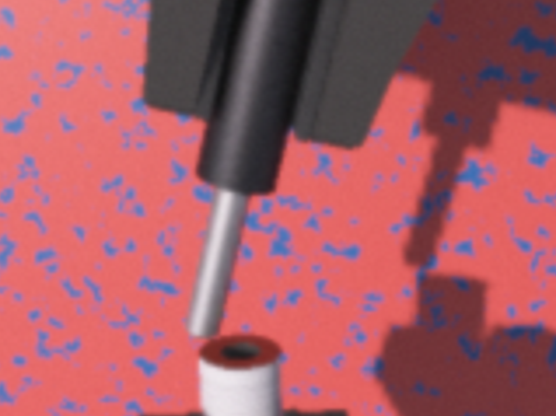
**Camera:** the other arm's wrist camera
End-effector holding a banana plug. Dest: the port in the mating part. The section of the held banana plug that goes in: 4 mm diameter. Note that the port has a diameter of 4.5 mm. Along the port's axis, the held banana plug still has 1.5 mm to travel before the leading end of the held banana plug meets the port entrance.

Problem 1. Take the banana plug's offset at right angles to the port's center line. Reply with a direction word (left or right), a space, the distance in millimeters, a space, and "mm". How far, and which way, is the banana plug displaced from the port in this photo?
left 4.2 mm
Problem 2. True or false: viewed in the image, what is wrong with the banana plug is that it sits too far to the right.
False
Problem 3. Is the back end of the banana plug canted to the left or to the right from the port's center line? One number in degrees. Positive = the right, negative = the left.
14
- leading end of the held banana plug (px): x=200, y=333
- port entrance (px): x=240, y=351
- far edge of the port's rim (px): x=239, y=343
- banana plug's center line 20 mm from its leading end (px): x=239, y=162
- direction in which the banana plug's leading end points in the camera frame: [-0.23, 0.88, 0.42]
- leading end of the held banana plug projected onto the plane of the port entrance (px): x=201, y=346
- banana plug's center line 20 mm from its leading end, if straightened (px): x=192, y=158
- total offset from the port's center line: 4.6 mm
